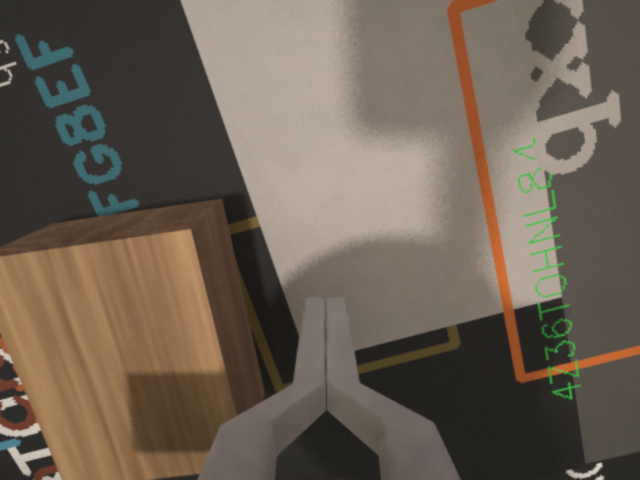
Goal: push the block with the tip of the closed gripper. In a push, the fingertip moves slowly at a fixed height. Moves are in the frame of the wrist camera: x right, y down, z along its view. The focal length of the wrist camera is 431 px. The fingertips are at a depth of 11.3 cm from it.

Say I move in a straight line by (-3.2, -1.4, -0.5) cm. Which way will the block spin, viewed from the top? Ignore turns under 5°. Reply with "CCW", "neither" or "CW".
CCW

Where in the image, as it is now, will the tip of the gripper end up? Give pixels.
(195, 260)

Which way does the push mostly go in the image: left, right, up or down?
left

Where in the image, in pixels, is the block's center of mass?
(146, 339)

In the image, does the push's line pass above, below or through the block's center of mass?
Above it
